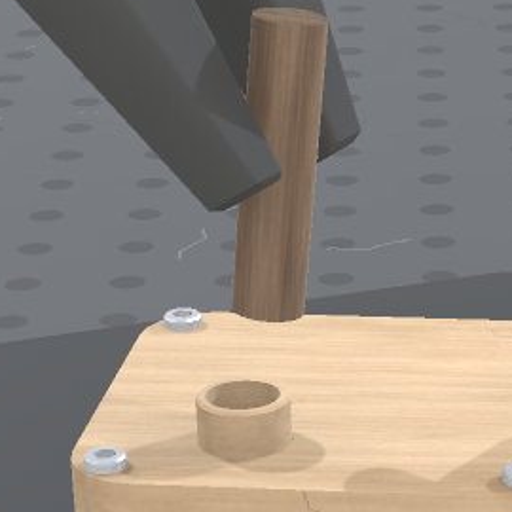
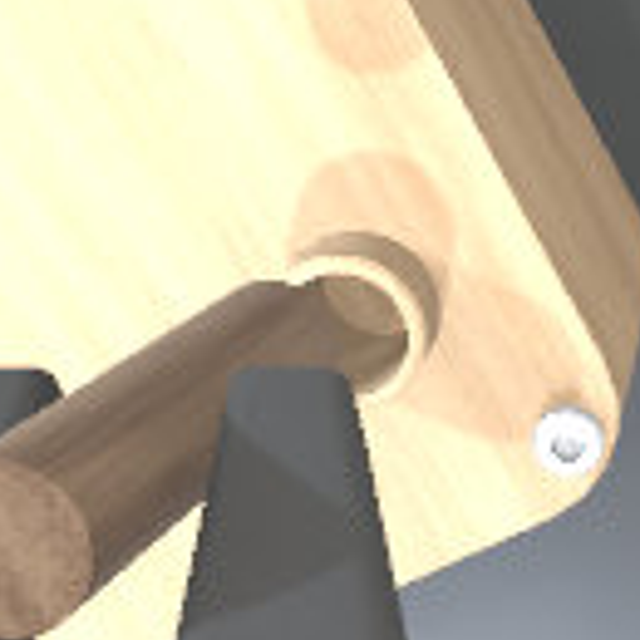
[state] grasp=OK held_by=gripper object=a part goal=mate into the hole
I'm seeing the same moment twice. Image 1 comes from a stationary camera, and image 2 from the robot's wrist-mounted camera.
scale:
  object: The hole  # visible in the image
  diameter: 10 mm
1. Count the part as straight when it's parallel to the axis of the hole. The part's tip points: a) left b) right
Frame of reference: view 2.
b

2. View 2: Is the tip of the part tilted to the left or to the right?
The tip is tilted to the right.

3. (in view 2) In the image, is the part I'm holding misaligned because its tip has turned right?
Yes

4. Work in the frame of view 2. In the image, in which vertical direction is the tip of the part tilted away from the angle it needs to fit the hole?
Down

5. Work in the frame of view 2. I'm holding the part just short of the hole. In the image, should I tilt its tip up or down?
Up

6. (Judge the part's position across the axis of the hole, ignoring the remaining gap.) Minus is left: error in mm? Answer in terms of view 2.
-2 mm

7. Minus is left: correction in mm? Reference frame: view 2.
2 mm

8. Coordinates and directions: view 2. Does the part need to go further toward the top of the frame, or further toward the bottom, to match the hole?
Further toward the bottom
